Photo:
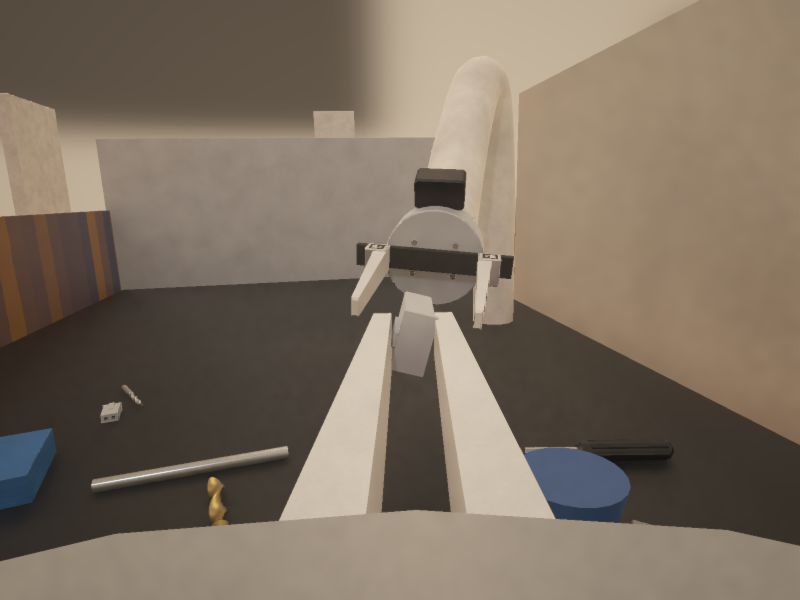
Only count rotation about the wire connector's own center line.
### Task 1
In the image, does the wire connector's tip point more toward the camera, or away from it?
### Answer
away
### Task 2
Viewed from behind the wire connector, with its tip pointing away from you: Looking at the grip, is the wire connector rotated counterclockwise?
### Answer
no
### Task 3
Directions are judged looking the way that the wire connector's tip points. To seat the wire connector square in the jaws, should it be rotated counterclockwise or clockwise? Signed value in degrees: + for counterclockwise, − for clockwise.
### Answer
15
